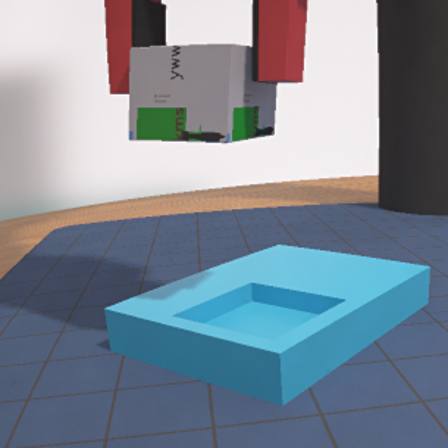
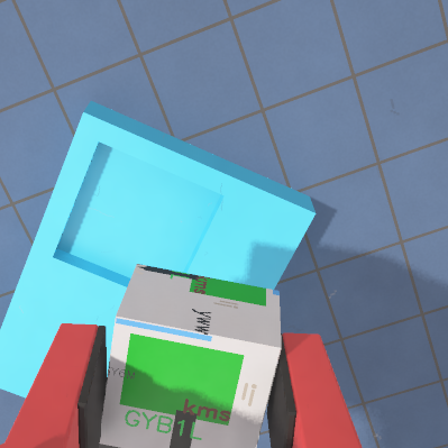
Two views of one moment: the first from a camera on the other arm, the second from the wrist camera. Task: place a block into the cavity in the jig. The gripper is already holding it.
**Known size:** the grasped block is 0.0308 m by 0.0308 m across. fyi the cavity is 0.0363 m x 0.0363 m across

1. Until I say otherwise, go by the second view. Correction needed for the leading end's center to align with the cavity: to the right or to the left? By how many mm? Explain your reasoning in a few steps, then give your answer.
Leading end at [195, 339], cavity at [136, 227]
Gap along the axis ≈ 48.4 mm
Pushed straight in, it lands at [198, 252]
Its miss has a component of 64.6 px to the right
Scale that way ≈ 3.62 px/mm
Offset = 64.6 / 3.62 = 17.8 mm
Final answer: left, 17.8 mm
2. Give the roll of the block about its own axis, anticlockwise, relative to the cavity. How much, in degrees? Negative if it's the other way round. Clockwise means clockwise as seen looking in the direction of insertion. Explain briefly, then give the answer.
Across its leading end, its midline runs from [127, 326] to [264, 352]
Matched to the cavity, that would run from [132, 311] to [258, 366]
So it's rolled about 14° anticlockwise
Final answer: +14
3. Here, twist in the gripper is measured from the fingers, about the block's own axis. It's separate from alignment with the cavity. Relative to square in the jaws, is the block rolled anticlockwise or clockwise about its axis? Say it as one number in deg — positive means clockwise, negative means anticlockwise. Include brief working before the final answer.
Across its leading end, its midline runs from [127, 326] to [264, 352]
Square in the fingers, that would run from [126, 334] to [265, 344]
So it's rolled about 7° clockwise
Final answer: +7
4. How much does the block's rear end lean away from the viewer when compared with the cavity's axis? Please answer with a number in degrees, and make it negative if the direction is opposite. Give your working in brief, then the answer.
If it were straight, the block would be seen about 30° from end-on
It's seen about 29° from end-on
Its rear end leans 30 - 29 = 1° toward the viewer, so its leading end points away from the viewer
Final answer: -1
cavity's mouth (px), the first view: [260, 307]
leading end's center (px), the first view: [204, 136]
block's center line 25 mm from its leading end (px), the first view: [207, 49]
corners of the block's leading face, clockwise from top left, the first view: [128, 140], [186, 131], [274, 135], [226, 143]
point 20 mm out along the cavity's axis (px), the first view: [257, 238]
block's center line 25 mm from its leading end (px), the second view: [184, 401]
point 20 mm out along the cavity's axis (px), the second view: [129, 256]
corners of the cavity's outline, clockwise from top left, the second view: [98, 141], [224, 195], [171, 305], [52, 257]
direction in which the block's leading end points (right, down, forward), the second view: [0.10, -0.40, 0.91]
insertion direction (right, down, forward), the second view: [0.03, -0.43, 0.90]
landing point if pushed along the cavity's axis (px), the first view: [212, 297]
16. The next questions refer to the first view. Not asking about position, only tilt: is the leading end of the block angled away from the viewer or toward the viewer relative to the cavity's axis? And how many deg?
away, 3°
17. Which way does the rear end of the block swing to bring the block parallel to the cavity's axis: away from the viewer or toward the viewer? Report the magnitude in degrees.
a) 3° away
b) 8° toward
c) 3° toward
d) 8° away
a
